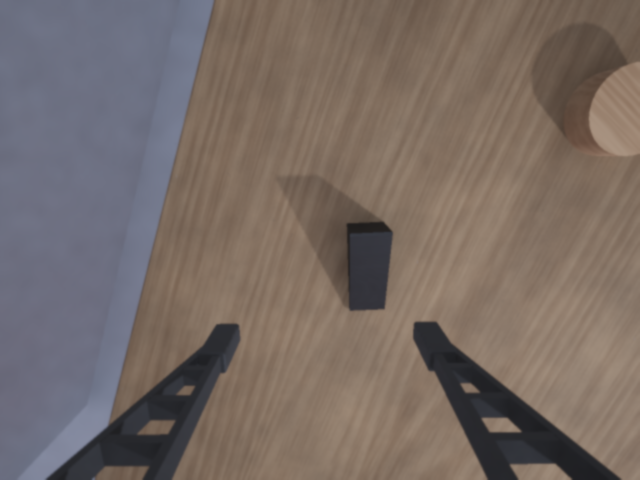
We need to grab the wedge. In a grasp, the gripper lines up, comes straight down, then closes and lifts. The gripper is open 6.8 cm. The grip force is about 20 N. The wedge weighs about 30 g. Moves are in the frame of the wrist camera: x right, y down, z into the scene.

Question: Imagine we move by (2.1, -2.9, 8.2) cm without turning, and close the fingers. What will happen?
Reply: The fingers miss it, and close on air.

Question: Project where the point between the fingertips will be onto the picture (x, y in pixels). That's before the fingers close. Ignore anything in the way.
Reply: (357, 251)

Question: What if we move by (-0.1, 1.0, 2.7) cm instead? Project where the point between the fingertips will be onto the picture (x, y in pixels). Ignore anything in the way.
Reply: (323, 337)

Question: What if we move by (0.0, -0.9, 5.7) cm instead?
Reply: (324, 287)
